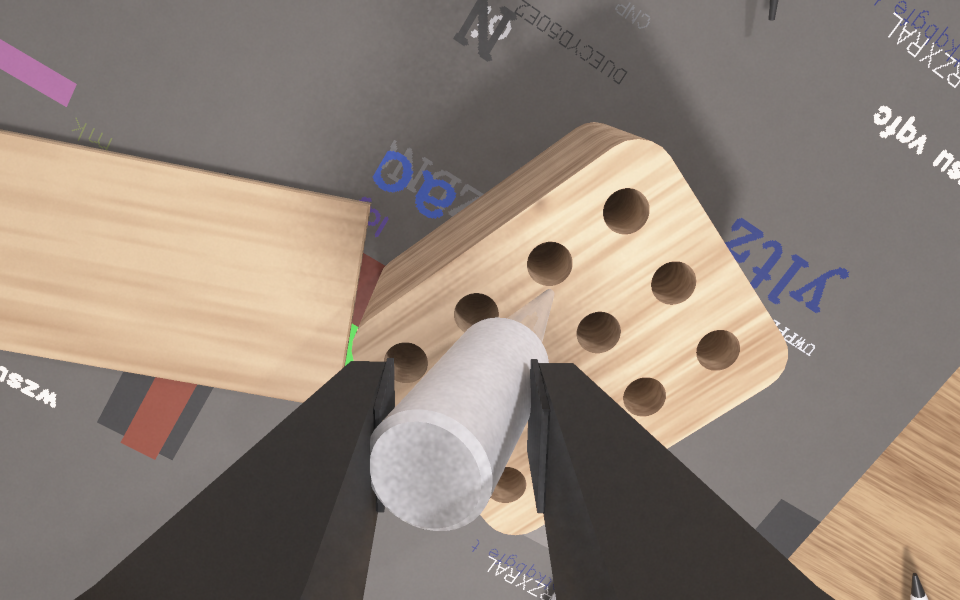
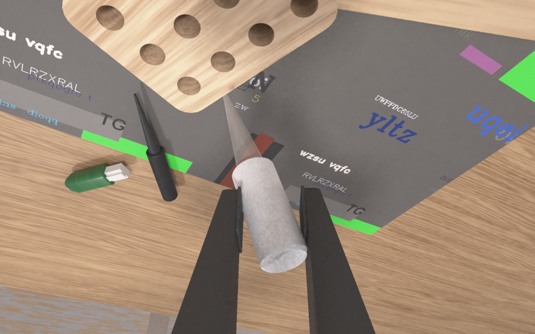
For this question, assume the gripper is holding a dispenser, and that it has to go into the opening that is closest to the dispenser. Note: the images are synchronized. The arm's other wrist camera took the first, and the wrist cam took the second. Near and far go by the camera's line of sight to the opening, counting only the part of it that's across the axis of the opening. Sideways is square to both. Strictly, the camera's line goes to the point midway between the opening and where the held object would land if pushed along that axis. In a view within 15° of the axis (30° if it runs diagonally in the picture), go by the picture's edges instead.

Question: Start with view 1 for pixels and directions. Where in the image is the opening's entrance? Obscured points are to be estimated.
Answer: (549,264)

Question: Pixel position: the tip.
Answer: (549,293)

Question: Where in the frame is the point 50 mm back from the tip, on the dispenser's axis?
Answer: (487,383)

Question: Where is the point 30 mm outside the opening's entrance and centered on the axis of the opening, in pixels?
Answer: (566,301)

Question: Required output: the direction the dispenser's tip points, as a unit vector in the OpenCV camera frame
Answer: [0.27, -0.27, 0.92]

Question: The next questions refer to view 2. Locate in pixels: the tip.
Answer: (225,96)

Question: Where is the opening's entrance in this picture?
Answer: (223,62)

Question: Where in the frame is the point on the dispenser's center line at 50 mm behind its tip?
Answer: (259,190)

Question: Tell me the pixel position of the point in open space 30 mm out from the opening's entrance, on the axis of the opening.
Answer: (217,106)

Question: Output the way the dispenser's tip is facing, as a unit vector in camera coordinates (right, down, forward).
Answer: [-0.29, -0.74, 0.61]

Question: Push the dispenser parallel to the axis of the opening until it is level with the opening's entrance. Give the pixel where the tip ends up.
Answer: (229,61)

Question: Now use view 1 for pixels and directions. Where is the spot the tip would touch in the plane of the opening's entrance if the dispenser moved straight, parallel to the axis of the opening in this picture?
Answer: (538,264)

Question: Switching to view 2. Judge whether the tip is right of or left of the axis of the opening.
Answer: right

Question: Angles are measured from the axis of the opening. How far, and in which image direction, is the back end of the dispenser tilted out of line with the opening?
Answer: 17° to the right

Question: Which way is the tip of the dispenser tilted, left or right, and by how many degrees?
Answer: Left, 17 degrees

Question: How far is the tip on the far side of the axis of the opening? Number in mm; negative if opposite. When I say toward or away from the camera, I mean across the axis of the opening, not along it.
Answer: -0.6

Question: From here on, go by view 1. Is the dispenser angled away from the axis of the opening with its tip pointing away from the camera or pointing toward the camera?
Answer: away
